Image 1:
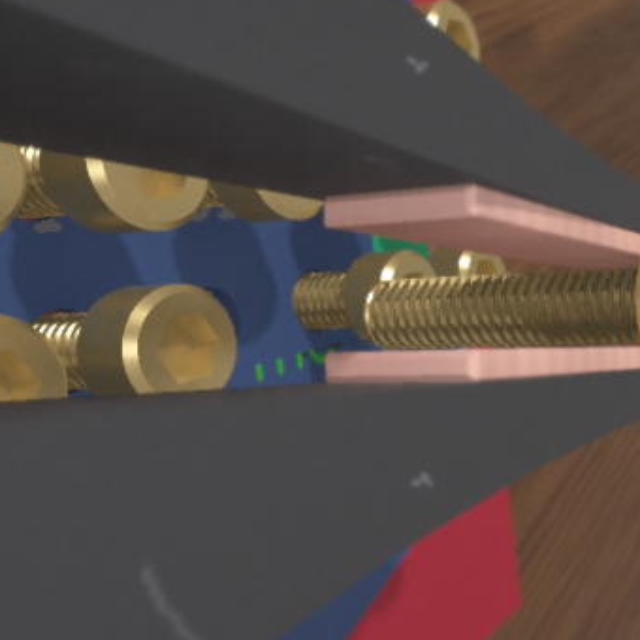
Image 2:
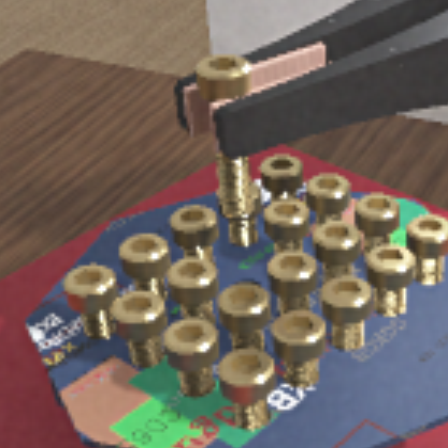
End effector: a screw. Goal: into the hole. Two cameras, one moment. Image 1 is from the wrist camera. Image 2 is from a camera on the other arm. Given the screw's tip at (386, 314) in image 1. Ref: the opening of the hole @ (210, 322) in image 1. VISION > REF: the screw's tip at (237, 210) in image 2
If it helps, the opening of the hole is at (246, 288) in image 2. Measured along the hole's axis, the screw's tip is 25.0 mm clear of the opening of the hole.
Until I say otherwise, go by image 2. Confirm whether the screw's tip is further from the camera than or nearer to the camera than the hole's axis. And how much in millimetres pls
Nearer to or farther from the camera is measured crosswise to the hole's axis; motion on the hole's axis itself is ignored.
0 mm
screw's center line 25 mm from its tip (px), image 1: (589, 306)
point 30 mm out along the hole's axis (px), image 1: (423, 313)
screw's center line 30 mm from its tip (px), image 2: (226, 101)
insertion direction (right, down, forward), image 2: [-0.01, 0.77, 0.64]
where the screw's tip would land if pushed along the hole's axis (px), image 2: (246, 289)
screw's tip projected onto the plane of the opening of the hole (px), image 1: (210, 321)
